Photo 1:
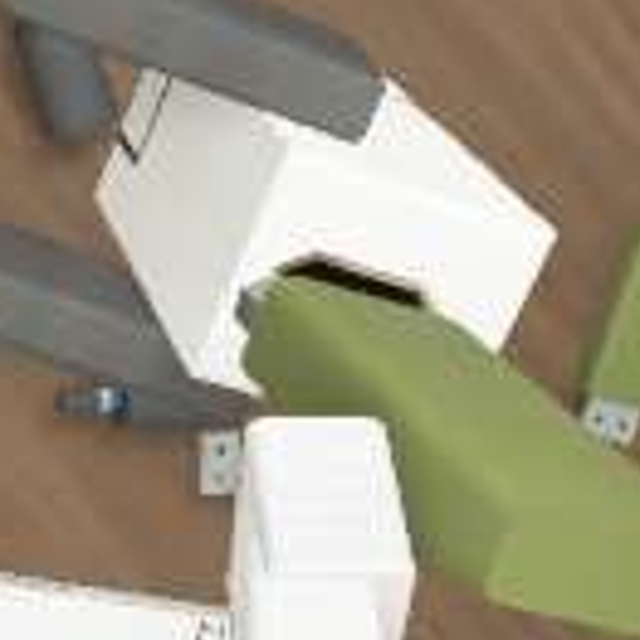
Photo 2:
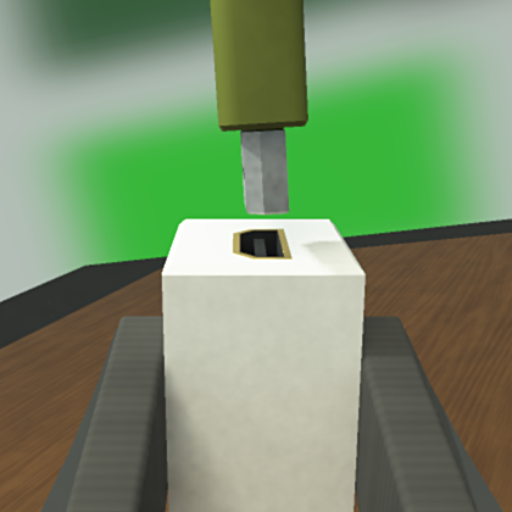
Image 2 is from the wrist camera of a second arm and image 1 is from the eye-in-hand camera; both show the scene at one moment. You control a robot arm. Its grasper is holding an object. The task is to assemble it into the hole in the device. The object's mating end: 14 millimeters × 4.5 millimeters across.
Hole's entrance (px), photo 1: [355, 301]
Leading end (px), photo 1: [311, 310]
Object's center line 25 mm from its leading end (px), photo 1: [431, 422]
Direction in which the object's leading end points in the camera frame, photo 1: [-0.21, -0.37, 0.91]
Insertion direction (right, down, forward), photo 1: [-0.12, -0.40, 0.91]
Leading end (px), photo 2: [264, 207]
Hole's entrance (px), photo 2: [260, 242]
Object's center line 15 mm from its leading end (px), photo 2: [257, 74]
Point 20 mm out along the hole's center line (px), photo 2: [261, 78]
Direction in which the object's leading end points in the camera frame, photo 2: [0.06, 0.98, 0.19]
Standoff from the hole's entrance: 5.6 mm
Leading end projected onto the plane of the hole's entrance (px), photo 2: [264, 254]
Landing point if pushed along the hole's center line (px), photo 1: [294, 286]

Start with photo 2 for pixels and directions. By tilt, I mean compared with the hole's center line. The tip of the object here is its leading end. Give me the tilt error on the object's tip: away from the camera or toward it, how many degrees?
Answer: Toward the camera, 4°

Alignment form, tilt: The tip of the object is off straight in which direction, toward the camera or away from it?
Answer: The tip is off straight by 4° toward the camera.

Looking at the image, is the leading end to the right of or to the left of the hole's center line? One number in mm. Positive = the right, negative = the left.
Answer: 0.5

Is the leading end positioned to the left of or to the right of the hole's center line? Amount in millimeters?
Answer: Right, 0.5 mm

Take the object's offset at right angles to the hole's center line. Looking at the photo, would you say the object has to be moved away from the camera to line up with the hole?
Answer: Yes

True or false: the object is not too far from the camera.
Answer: True

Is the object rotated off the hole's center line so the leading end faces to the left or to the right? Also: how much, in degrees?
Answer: Right, 4°
